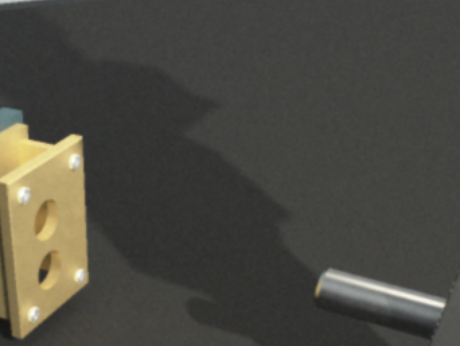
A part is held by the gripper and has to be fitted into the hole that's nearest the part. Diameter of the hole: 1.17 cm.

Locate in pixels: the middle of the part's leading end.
(319, 287)
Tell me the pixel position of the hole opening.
(46, 219)
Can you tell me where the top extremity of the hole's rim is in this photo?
(51, 199)
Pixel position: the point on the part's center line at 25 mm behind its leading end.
(433, 318)
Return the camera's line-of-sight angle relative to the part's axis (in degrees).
81°
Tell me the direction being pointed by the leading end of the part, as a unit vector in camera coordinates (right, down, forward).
[-0.86, -0.28, 0.44]
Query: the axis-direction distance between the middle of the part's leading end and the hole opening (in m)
0.0762 m
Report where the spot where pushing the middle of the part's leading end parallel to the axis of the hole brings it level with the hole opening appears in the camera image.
(49, 215)
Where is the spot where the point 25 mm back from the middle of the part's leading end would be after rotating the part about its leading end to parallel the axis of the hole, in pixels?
(433, 317)
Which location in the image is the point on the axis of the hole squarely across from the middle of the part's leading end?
(317, 292)
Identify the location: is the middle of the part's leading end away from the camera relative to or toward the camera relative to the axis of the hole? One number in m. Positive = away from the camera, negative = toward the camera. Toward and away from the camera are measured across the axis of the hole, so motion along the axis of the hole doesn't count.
0.0009
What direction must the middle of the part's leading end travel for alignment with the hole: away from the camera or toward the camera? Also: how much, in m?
Toward, 0.0009 m
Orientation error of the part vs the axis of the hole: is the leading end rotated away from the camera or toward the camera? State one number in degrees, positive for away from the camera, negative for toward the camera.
-4
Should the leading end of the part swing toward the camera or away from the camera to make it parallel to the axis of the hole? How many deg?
Away, 4°
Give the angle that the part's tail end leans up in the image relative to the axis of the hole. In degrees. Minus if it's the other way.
-1
